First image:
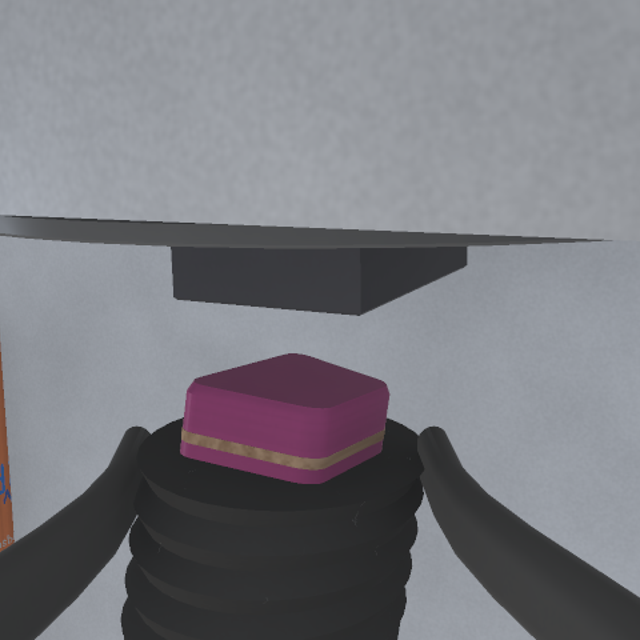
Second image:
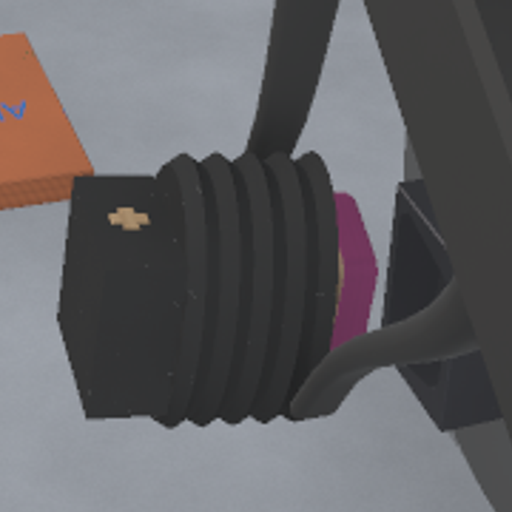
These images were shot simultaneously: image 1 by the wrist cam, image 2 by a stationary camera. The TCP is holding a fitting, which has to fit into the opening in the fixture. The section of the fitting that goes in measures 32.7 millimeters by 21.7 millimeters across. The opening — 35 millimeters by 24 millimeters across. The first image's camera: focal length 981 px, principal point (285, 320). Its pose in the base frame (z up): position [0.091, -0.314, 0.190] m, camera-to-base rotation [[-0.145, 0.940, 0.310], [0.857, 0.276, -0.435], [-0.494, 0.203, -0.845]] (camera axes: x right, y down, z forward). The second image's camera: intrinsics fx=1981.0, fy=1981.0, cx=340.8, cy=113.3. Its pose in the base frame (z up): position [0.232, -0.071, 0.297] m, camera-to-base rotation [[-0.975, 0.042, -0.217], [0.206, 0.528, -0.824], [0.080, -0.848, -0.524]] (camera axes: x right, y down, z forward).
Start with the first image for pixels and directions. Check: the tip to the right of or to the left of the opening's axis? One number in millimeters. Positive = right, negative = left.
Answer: -4.9
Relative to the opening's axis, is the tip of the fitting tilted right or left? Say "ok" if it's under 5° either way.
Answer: Right
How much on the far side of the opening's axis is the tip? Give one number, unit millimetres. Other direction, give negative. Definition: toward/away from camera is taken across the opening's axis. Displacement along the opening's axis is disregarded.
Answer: -5.6
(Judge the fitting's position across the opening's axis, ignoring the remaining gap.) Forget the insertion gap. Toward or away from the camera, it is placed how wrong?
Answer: Too much toward the camera
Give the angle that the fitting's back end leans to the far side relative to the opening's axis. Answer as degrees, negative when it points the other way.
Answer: -1
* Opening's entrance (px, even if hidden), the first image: (330, 282)
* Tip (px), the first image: (300, 380)
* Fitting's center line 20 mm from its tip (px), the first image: (284, 502)
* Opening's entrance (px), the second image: (417, 307)
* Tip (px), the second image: (353, 286)
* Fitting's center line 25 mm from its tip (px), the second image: (231, 290)
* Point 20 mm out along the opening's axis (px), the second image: (326, 326)
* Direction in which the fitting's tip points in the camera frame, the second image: [0.94, 0.00, 0.33]
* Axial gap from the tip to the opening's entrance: 14.1 mm
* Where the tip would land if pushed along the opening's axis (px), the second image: (417, 274)
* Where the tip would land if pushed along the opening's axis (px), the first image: (298, 290)
